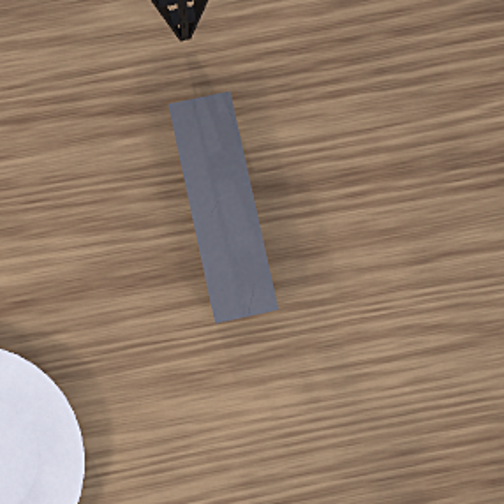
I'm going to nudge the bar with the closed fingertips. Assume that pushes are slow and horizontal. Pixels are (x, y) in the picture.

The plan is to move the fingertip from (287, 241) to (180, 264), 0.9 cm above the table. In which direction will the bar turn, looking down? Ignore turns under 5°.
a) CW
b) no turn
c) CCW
a
